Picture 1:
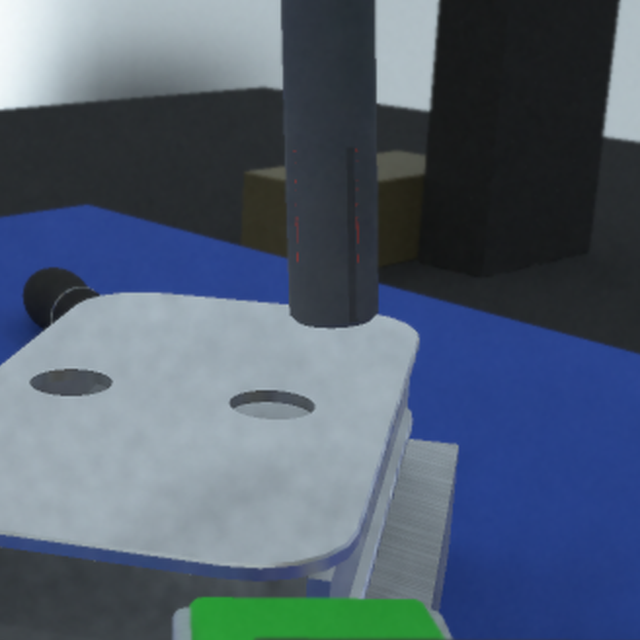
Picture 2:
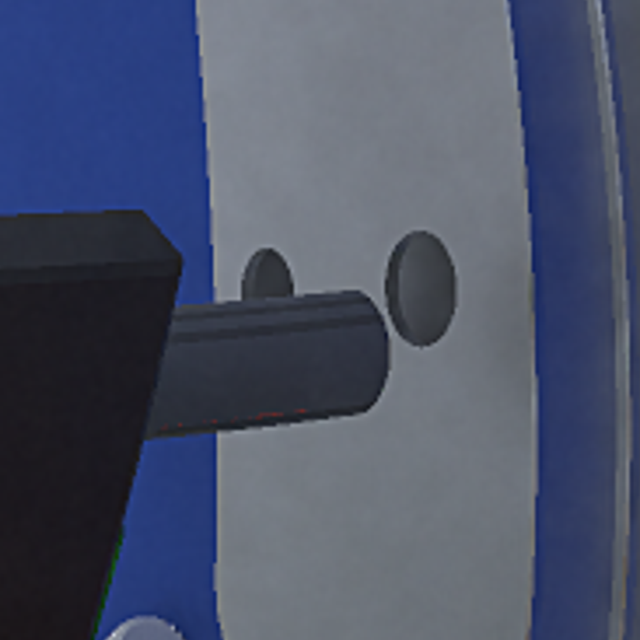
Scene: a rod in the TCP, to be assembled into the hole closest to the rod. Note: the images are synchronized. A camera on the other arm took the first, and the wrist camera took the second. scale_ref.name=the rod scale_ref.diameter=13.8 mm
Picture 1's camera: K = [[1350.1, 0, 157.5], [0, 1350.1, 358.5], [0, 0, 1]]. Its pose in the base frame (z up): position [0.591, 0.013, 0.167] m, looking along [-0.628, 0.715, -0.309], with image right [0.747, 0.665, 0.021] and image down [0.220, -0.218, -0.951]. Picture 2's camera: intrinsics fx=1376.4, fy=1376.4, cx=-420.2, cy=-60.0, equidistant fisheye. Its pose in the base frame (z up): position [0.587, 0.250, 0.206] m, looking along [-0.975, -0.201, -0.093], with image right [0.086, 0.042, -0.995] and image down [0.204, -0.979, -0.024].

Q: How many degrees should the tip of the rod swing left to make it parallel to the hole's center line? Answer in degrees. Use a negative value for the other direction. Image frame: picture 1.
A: 4
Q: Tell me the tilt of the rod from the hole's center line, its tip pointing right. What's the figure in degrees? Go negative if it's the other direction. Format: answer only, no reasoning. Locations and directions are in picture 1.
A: 4
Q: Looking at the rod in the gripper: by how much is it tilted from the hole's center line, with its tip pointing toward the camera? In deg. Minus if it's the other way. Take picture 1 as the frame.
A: 1
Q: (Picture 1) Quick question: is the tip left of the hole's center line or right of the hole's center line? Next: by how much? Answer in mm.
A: 9.1 mm right
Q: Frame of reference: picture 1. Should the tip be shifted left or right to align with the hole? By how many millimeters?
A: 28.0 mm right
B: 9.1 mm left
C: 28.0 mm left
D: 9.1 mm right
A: B
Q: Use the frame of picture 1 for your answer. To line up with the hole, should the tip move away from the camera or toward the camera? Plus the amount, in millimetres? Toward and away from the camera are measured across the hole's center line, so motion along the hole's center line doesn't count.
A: 7.2 mm away
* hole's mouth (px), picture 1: (272, 404)
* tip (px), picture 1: (333, 318)
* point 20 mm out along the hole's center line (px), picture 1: (278, 288)
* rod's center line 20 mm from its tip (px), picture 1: (331, 191)
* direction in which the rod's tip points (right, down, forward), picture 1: [0.05, 0.96, 0.28]
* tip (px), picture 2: (361, 351)
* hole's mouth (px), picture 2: (419, 288)
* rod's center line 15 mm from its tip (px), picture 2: (246, 364)
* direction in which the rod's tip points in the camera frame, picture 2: [1.00, 0.01, 0.01]
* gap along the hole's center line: 17.5 mm
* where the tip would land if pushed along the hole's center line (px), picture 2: (474, 334)
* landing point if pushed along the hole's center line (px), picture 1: (327, 422)
